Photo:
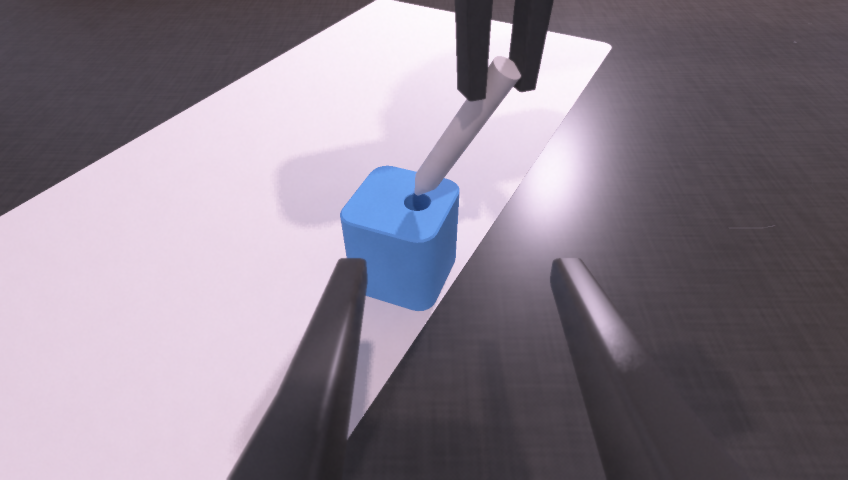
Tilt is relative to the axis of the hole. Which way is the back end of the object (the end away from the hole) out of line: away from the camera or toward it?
Toward it

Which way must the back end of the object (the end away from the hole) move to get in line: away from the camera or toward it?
Away from the camera

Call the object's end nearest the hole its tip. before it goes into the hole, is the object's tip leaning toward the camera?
no

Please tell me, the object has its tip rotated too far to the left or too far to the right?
Too far to the left.
